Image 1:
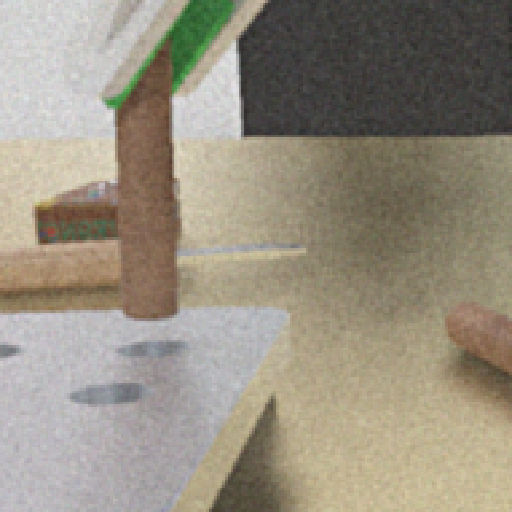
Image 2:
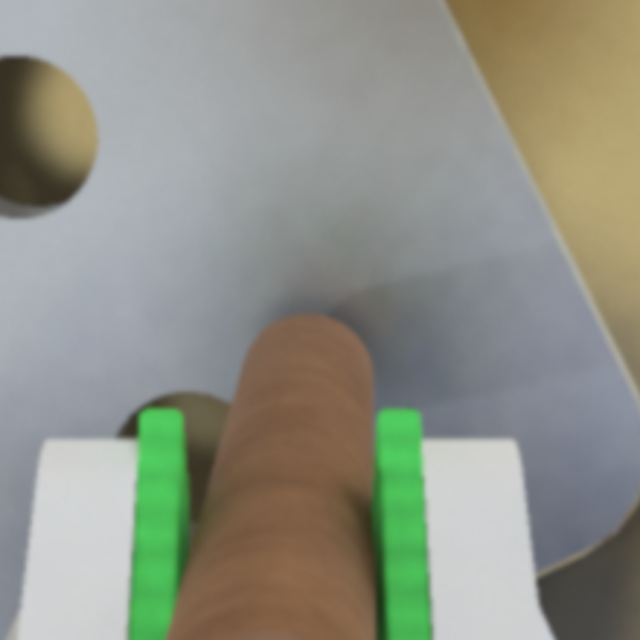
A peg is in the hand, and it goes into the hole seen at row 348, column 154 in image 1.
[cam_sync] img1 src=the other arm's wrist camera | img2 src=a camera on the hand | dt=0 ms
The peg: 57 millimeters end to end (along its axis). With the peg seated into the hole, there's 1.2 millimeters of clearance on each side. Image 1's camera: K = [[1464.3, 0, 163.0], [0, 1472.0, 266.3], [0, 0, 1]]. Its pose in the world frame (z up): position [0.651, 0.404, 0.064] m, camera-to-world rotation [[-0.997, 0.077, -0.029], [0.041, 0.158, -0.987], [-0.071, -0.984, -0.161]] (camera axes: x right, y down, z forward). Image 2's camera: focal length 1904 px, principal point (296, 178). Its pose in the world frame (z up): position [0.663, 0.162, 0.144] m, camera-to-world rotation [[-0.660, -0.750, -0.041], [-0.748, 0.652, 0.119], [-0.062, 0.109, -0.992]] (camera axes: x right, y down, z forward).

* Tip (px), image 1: (150, 315)
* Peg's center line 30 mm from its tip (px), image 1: (143, 117)
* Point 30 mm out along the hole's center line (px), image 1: (138, 142)
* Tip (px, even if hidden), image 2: (307, 377)
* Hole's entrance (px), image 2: (188, 471)
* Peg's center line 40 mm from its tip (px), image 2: (279, 589)
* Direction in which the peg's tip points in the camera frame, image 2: [0.04, -0.14, 0.99]
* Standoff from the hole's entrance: 0.27 cm
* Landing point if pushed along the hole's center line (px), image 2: (309, 368)
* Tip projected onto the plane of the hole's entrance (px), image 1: (151, 333)
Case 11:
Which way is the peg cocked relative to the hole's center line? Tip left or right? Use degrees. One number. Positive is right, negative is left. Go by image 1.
-2
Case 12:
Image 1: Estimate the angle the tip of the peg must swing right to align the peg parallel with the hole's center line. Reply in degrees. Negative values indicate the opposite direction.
2
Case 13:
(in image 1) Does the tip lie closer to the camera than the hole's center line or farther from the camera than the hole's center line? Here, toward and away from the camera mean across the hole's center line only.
Farther
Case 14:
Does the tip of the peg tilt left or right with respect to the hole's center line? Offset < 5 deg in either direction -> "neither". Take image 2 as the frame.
neither
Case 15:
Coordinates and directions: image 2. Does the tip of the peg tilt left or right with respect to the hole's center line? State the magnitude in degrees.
Left, 1 deg
